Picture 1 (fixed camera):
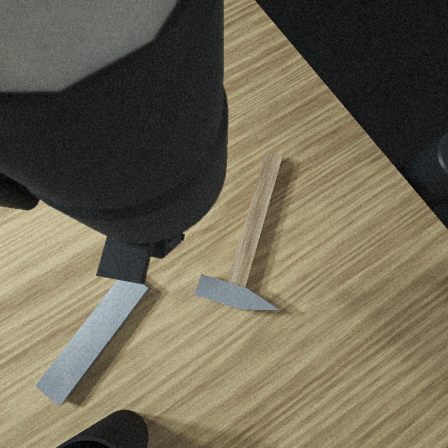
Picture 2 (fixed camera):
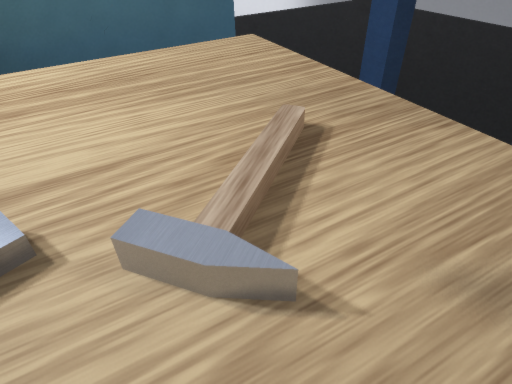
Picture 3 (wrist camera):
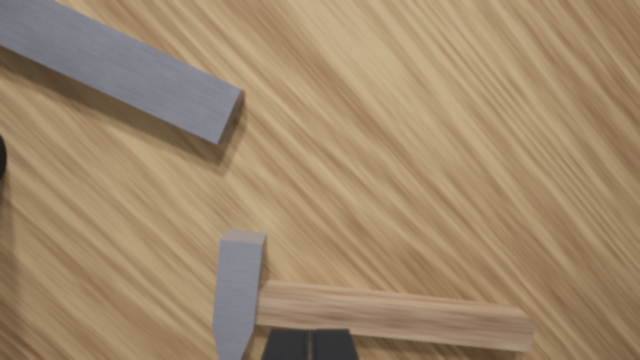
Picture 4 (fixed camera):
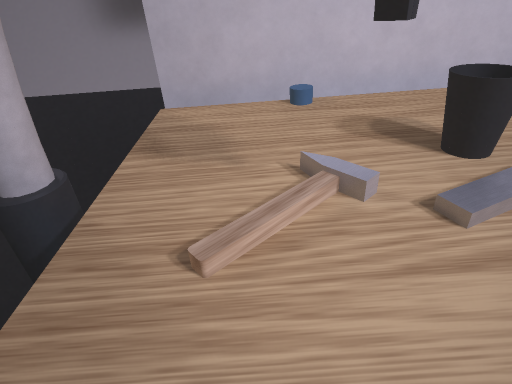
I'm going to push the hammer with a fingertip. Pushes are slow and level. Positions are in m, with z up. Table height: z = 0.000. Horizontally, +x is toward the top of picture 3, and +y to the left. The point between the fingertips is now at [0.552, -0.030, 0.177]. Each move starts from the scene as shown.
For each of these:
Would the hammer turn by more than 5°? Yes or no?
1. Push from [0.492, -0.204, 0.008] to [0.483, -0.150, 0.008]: No
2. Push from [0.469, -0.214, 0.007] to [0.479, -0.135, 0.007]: No
